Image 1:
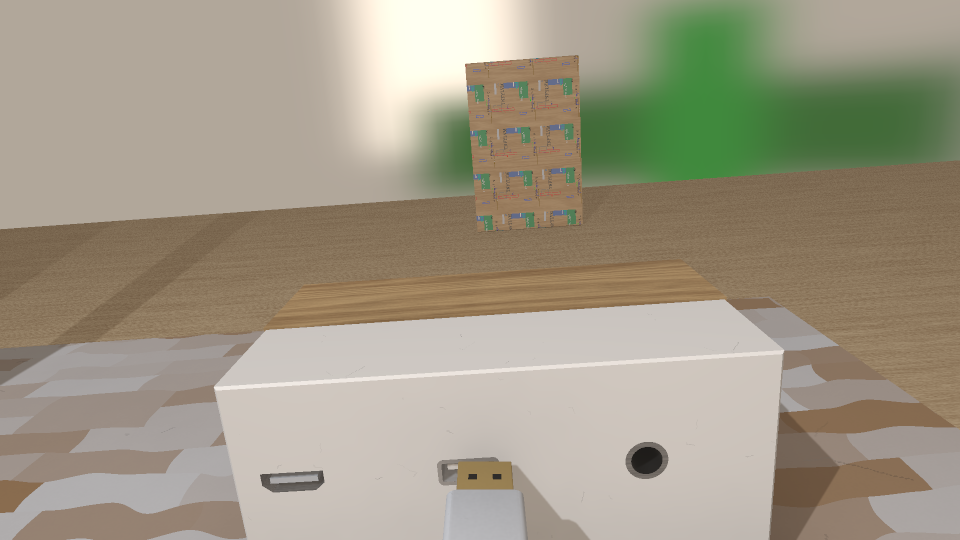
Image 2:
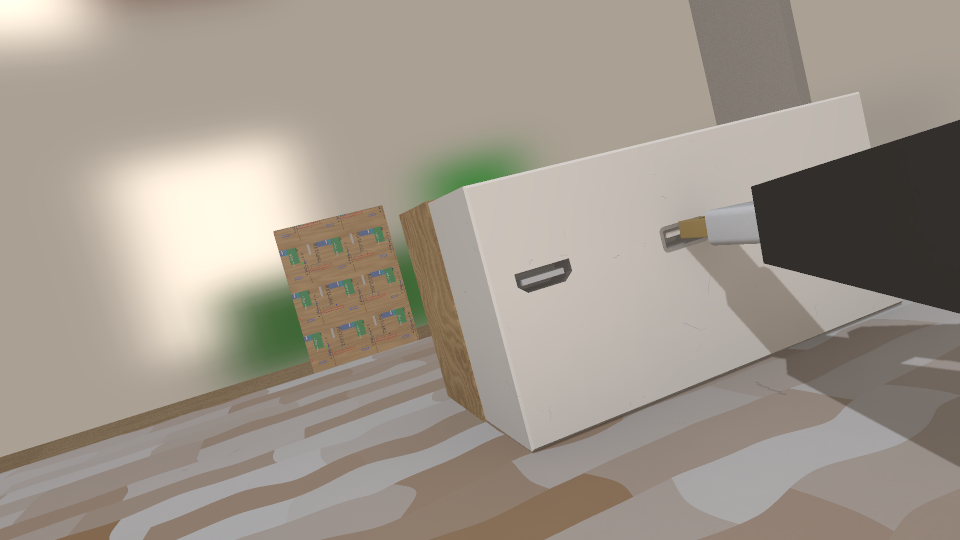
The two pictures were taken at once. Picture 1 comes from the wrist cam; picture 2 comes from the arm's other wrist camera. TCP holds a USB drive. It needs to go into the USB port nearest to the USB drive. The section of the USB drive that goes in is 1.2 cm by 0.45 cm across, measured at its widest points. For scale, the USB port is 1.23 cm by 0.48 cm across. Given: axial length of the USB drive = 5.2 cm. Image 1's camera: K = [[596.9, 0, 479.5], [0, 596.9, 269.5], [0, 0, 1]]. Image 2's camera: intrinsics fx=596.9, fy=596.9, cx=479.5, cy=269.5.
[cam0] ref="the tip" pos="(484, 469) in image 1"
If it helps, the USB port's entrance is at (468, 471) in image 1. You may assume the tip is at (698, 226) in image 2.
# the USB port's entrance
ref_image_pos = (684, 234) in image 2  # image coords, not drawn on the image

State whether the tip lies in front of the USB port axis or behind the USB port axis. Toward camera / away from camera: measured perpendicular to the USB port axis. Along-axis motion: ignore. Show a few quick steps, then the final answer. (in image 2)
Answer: Image 2: tip at (698, 226), USB port at (684, 234)
Image 1: tip at (484, 469), USB port at (468, 471)
Let g be the gap along the axis, d the offset away from image 2's camera, and s the offset downward in image 2
s ≈ -1.7 mm
In image 2 it looks 3.6 mm out along the axis: 0.61 g + 0.79 d + 0.01 s = 3.6
In image 1 it looks 3.6 mm across the axis (right is positive): 1.0 d - 0.05 s = 3.6
Solving: g = 1.4 mm, d = 3.5 mm
=> behind
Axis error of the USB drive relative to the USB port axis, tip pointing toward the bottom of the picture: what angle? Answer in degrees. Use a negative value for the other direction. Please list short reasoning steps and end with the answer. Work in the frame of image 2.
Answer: Tip at (698, 226)
10 mm back along its center line: (726, 223)
If it were straight, that would be at (725, 222)
The difference has a component of 0.9 px toward the bottom of the picture
At about 4.16 px/mm, that's 0.9 / 4.16 = 0.2 mm
Its rear end leans asin(0.2 / 10) = 1° that way, so its tip points toward the top of the picture
=> -1
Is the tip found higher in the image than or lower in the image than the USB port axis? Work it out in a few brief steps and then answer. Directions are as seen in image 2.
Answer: Tip at (698, 226), USB port at (684, 234)
Gap along the axis ≈ 1.2 mm
Pushed straight in, it lands at (695, 226)
Its miss has a component of 6.5 px toward the top of the picture
Scale that way ≈ 3.89 px/mm
Offset = 6.5 / 3.89 = 1.7 mm
=> higher
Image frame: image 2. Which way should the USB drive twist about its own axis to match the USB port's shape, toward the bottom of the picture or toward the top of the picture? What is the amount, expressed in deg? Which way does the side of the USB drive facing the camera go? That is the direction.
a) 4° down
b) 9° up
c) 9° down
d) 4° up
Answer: a
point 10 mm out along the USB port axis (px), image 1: (467, 499)
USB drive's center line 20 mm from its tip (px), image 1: (485, 533)
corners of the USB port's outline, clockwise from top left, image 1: (441, 463), (494, 460), (496, 478), (442, 481)
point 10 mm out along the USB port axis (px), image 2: (710, 231)
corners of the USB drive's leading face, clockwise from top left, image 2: (677, 221), (715, 213), (718, 230), (680, 239)
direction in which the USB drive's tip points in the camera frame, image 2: [-0.32, -0.01, 0.95]
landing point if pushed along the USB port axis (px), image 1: (484, 466)
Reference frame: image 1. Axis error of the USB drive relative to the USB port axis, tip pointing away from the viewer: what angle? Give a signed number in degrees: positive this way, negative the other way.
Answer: -1
